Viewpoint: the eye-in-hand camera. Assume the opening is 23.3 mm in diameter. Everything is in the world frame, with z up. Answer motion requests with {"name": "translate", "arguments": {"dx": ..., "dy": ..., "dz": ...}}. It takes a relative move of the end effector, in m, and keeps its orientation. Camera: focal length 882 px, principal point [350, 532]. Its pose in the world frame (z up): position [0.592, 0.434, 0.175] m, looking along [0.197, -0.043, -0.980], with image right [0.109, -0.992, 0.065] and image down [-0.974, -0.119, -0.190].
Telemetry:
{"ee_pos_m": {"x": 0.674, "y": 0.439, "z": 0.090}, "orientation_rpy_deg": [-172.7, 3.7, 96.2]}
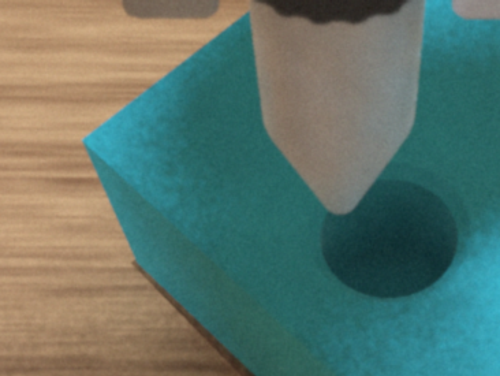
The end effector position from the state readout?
{"x": 0.674, "y": 0.439, "z": 0.090}
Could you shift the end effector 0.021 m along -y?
{"name": "translate", "arguments": {"dx": 0.000, "dy": -0.021, "dz": 0.000}}
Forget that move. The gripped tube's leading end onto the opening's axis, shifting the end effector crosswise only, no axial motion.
{"name": "translate", "arguments": {"dx": 0.003, "dy": -0.007, "dz": 0.001}}
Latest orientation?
[-172.7, 3.7, 96.2]
